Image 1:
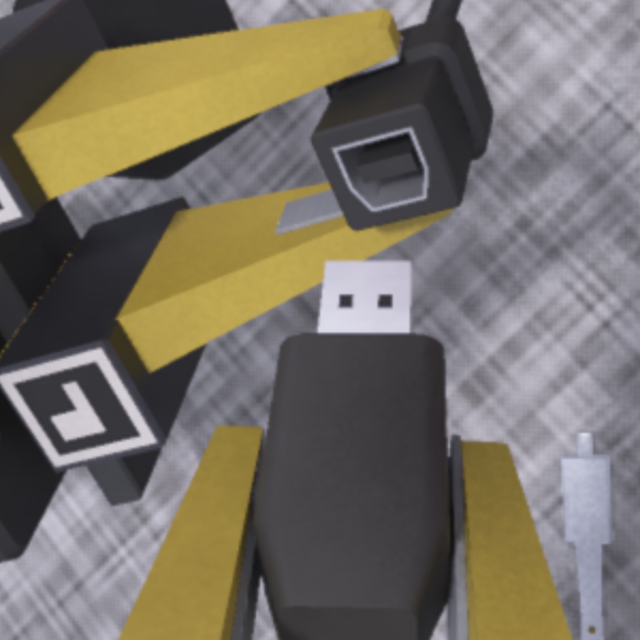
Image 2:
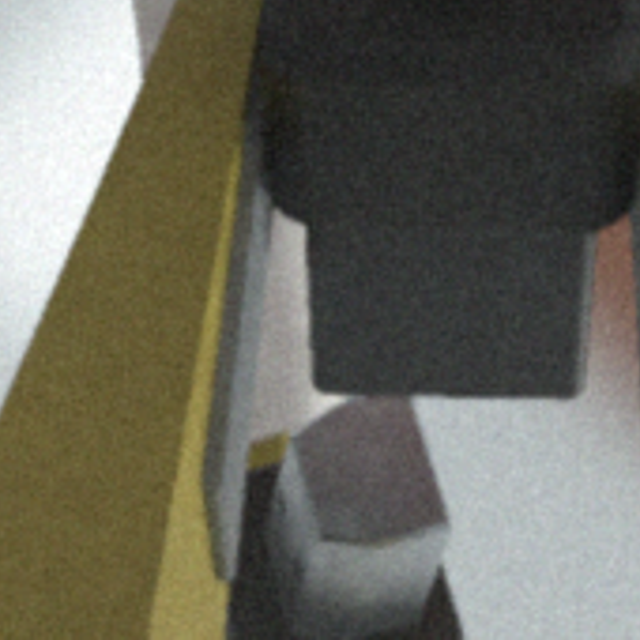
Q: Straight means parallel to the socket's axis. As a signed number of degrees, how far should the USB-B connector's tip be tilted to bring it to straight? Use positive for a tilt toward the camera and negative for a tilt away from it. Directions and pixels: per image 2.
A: -6°
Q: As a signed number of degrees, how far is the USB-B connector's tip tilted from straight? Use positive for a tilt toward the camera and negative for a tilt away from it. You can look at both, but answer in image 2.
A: +6°
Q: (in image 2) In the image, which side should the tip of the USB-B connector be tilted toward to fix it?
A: Left
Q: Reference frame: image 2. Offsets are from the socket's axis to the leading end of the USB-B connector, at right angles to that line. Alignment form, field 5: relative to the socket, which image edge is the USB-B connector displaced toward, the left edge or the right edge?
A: Left edge
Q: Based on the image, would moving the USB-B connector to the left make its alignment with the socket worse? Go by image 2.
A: Yes
